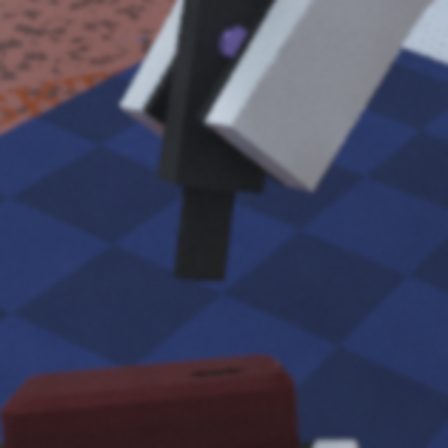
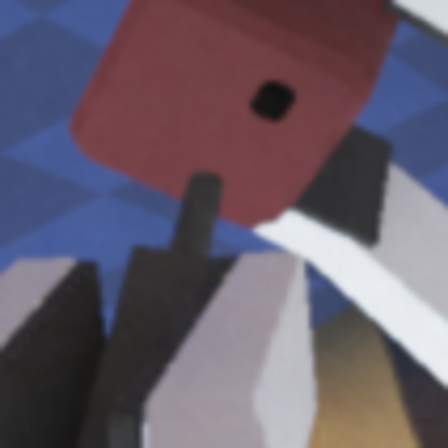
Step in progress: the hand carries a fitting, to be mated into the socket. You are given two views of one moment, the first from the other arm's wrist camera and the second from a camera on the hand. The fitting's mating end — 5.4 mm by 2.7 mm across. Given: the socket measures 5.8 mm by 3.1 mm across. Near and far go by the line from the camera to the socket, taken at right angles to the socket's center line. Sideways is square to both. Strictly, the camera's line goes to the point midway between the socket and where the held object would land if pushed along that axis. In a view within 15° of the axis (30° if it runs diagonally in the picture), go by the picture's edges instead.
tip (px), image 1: x=199, y=278
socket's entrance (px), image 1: x=217, y=372
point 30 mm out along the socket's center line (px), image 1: x=196, y=82
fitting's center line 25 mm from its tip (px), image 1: x=227, y=39
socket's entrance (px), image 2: x=272, y=101
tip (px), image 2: x=204, y=193
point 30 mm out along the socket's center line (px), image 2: x=128, y=429
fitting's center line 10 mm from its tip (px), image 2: x=176, y=294
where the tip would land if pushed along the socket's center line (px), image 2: x=247, y=98
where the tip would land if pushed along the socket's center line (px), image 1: x=205, y=371

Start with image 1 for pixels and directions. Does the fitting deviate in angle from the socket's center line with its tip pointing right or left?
left

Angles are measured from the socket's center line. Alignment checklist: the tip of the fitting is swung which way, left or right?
left

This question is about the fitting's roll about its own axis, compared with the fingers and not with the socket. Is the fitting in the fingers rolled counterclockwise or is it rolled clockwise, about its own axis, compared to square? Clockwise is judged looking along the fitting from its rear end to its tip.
clockwise

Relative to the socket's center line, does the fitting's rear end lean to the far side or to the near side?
near side

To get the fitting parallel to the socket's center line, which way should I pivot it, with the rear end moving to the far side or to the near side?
far side

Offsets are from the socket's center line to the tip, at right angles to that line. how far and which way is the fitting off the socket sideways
1.1 mm left

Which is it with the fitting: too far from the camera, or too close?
Too far from the camera, 1.8 mm.

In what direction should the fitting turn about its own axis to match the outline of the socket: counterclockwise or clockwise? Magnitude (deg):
clockwise, 15°
